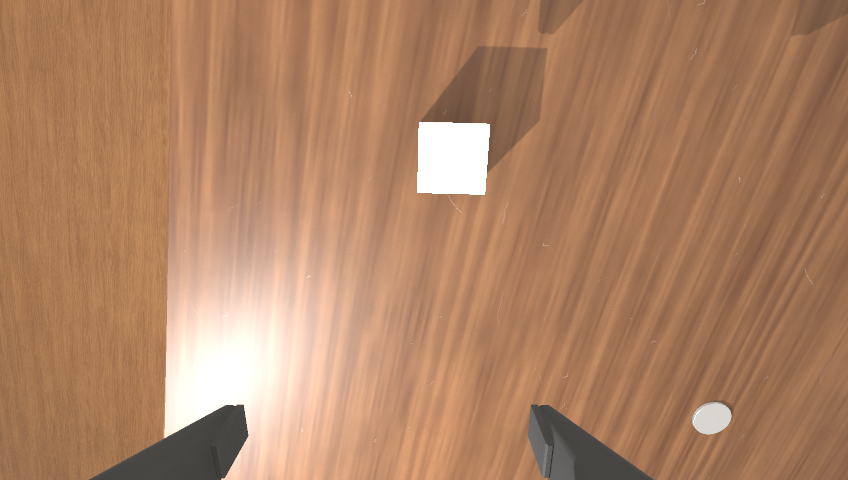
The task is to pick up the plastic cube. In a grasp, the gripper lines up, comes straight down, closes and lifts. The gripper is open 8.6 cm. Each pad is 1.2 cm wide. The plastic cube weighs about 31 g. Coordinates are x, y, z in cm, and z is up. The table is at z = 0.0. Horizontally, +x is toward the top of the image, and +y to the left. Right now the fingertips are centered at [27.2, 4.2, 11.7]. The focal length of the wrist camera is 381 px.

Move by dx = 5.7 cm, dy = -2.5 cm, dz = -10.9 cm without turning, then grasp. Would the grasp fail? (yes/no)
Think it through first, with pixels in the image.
Open fingertips: [368, 181] and [528, 182]
Their height above the table: 0.8 cm
Way in: clear.
The fingers overlap it by 2.4 cm from their tips.
Width at the pads: 3.2 cm
Once gripped, the pads press on it head-on.
Weight: about 31 g
Center of mass: [450, 156], 1.4 cm horizontally from the middle of where it's gripped
The pads can hold that.
Answer: no
